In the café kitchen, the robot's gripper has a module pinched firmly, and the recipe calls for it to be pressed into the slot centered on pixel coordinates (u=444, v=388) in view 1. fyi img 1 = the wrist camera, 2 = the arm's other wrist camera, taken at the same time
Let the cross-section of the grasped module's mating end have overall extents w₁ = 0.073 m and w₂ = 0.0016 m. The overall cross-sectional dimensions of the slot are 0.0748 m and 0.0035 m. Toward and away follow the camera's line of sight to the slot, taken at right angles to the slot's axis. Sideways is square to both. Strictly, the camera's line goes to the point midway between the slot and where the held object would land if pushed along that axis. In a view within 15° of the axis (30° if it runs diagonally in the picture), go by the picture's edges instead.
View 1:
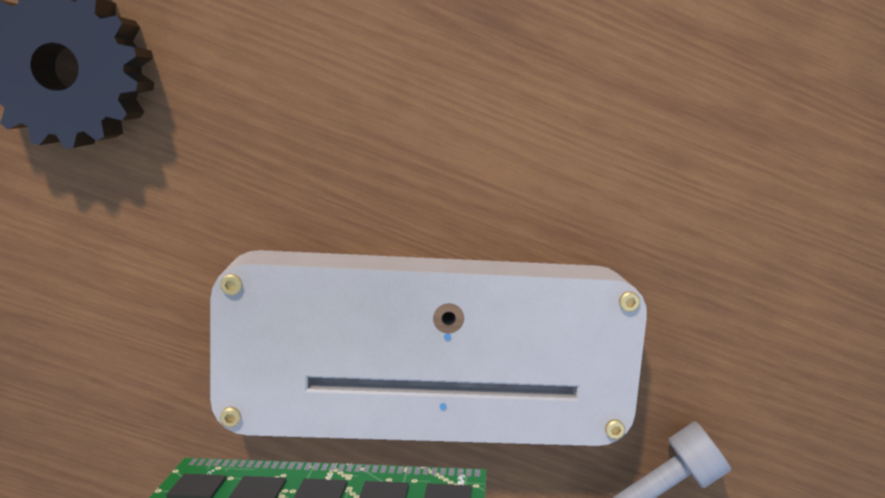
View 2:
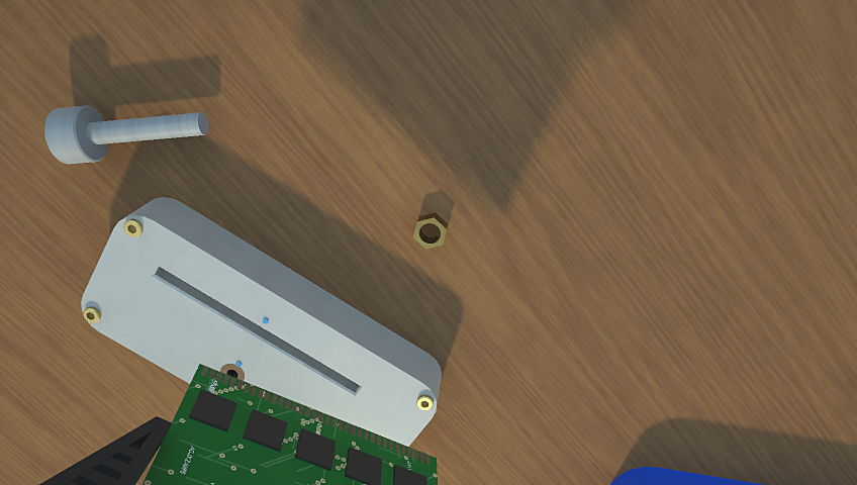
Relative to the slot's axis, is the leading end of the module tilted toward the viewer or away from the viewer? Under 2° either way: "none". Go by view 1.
none
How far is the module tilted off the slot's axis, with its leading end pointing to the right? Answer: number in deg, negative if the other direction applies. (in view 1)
8
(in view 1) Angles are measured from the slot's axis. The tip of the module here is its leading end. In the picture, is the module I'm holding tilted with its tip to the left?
No
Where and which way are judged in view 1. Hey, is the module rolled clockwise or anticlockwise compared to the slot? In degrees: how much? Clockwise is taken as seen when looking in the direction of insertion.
4° anticlockwise
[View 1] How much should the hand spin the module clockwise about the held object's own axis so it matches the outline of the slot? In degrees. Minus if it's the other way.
4
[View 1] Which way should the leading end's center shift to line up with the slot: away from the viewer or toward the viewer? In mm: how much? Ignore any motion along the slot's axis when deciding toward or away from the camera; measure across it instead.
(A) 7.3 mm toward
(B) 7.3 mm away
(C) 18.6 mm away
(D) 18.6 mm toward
A
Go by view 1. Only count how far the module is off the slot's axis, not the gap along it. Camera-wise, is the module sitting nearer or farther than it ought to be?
farther
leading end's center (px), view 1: [333, 466]
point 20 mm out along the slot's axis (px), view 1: [449, 418]
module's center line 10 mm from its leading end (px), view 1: [323, 486]
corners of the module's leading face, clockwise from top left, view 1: [191, 457], [479, 468], [479, 474], [191, 463]
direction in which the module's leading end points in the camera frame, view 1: [0.09, -0.20, 0.98]
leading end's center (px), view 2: [322, 414]
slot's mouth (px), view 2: [258, 332]
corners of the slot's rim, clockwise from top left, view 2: [157, 266], [359, 386], [354, 393], [153, 275]
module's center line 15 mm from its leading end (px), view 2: [315, 453]
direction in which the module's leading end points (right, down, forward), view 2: [-0.02, -0.46, 0.89]
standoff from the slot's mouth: 29.8 mm
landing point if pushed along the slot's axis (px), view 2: [345, 357]
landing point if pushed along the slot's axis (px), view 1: [340, 415]
